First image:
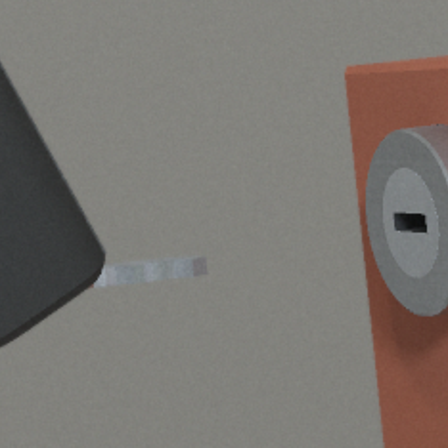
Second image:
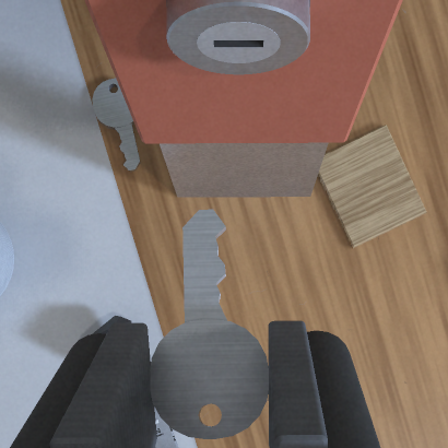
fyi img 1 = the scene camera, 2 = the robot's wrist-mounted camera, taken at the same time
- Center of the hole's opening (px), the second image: [238, 43]
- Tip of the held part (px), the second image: [206, 211]
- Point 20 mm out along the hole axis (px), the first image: [275, 241]
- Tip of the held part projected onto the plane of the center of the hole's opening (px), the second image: [204, 49]
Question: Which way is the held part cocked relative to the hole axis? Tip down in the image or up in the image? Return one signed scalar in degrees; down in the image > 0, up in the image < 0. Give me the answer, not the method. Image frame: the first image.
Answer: 2
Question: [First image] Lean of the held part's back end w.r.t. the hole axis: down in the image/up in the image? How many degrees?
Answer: Up, 2 degrees
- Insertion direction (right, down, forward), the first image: [0.90, -0.03, 0.43]
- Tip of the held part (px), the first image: [202, 264]
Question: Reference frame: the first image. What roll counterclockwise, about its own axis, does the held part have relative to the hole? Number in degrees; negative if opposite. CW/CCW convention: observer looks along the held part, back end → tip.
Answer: 1
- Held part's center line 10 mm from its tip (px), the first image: [131, 272]
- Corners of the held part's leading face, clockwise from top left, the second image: [199, 209], [213, 209], [214, 213], [200, 213]
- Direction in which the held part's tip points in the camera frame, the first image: [0.90, 0.00, 0.43]
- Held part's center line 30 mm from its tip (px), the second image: [210, 382]
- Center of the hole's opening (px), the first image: [410, 222]
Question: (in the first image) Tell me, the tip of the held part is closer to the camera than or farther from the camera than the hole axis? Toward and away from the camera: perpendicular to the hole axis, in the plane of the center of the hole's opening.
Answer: Farther
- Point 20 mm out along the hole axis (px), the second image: [239, 162]
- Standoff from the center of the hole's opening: 27.8 mm
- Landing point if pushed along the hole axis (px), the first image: [389, 237]
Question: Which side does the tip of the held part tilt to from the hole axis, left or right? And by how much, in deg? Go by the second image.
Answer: Left, 1 degree
